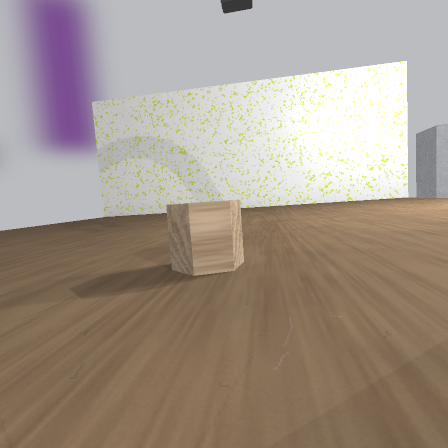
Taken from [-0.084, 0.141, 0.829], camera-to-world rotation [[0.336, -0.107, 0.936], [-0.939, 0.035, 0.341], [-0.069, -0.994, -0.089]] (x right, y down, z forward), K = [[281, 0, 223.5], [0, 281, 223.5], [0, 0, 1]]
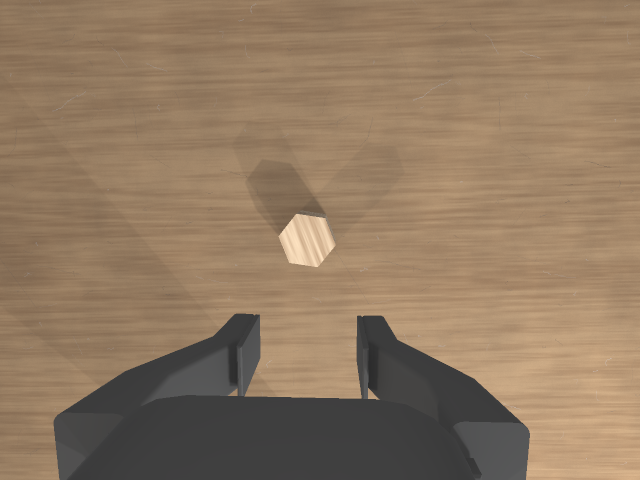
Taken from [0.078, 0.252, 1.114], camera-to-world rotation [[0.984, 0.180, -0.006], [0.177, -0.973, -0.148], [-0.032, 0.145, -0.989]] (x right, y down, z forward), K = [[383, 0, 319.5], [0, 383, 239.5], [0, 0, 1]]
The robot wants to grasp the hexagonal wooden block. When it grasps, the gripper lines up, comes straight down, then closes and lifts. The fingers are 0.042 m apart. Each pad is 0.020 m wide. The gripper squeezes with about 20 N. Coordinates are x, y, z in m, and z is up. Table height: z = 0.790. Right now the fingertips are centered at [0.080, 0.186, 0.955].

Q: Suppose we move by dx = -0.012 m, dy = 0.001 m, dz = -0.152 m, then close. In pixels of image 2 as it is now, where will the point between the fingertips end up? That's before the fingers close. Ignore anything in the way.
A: [305, 260]

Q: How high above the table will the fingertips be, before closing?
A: 0.013 m

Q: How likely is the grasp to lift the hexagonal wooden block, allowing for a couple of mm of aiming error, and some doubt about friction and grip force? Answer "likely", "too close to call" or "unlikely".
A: too close to call

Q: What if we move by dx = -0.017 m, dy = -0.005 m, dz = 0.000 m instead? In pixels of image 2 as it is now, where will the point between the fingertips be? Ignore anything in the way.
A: [267, 340]

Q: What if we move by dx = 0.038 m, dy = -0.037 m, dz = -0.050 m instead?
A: [367, 373]
